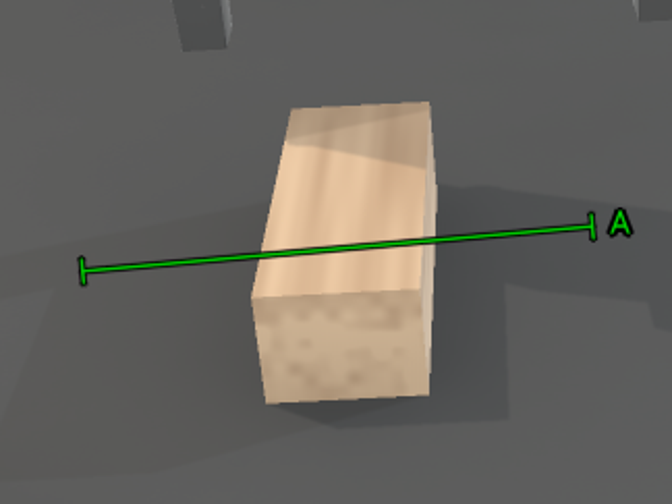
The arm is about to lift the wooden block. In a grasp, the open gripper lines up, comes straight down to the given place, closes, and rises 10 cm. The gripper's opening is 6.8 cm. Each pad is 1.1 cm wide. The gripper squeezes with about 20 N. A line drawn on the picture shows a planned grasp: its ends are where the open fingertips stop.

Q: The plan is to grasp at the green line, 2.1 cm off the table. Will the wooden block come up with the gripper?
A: No
